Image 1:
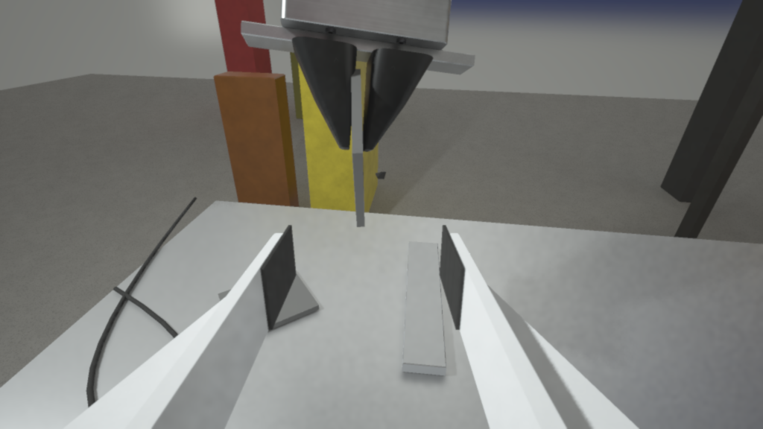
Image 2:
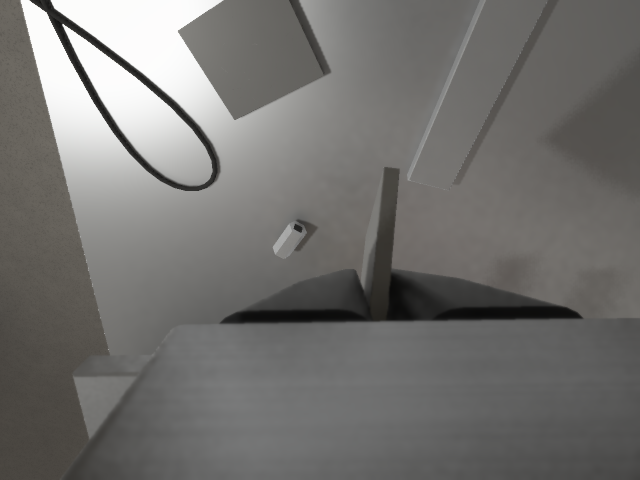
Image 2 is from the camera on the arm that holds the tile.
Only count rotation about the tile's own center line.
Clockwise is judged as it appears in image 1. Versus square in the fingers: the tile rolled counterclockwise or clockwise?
counterclockwise
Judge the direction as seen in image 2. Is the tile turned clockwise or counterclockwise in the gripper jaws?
clockwise
